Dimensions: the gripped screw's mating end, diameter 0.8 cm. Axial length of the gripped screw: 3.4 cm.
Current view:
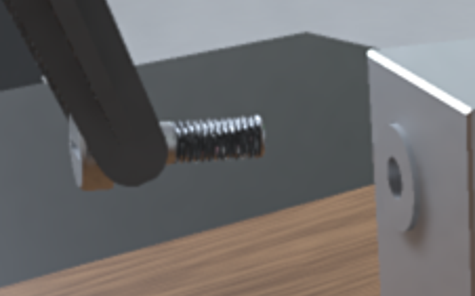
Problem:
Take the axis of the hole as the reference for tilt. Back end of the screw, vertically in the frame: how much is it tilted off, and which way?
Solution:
3°, up
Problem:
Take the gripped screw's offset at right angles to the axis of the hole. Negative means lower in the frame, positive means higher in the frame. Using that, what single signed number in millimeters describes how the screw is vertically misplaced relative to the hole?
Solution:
+11 mm
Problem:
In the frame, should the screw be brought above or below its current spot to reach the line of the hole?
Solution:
Below
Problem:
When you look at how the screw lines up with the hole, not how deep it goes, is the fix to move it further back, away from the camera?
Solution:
Yes
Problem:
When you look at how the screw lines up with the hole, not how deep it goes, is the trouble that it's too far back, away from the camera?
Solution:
No
